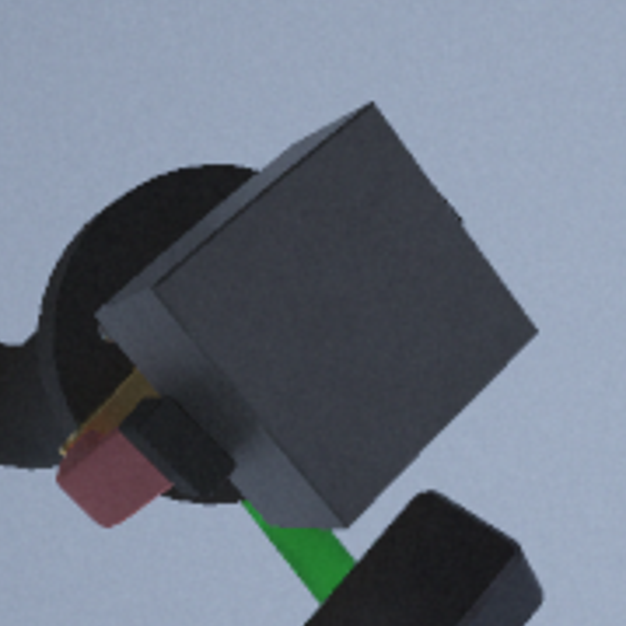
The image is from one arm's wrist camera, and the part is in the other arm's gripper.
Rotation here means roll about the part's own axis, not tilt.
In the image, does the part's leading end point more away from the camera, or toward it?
toward
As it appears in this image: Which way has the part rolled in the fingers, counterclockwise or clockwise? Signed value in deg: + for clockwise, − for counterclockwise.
5
